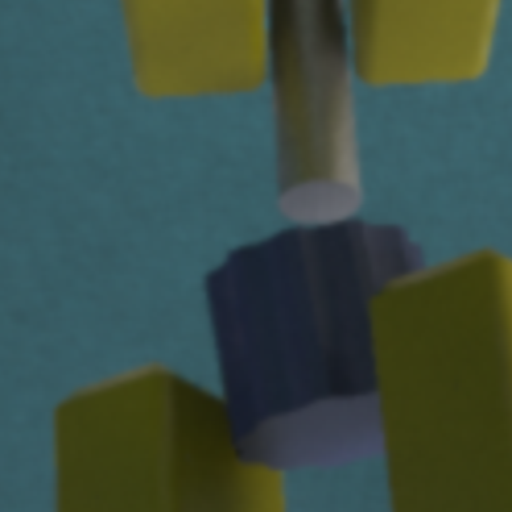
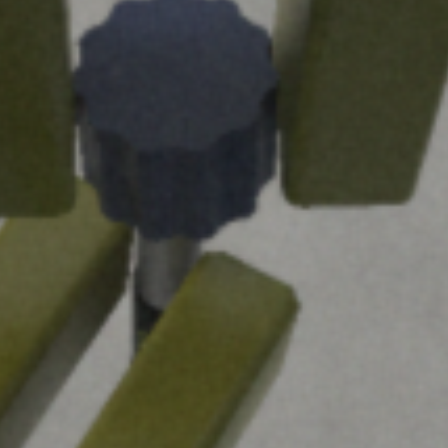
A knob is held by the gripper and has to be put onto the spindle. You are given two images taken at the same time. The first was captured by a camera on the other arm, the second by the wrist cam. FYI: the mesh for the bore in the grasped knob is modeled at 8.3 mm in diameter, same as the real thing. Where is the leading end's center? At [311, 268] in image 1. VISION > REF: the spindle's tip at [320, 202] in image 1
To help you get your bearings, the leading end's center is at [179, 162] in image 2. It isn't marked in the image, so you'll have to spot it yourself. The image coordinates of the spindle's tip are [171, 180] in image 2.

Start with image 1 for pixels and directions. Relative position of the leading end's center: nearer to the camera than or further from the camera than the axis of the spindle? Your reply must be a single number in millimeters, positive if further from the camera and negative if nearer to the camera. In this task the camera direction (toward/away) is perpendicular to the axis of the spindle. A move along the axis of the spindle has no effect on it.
-1.0

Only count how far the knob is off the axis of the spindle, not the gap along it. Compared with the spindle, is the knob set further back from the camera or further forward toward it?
Further forward

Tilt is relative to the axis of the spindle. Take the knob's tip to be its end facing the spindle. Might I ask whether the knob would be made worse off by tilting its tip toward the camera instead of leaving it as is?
Yes

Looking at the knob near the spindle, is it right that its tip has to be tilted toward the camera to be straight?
No

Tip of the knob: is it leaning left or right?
Left.
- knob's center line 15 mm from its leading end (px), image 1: [342, 418]
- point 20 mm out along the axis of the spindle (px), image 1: [334, 391]
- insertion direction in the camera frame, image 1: [-0.04, -0.86, 0.51]
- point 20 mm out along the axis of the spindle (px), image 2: [175, 95]
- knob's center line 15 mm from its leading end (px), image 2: [174, 76]
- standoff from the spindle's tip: 7.7 mm
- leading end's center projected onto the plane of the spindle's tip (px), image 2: [177, 192]
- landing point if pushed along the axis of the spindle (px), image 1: [306, 197]
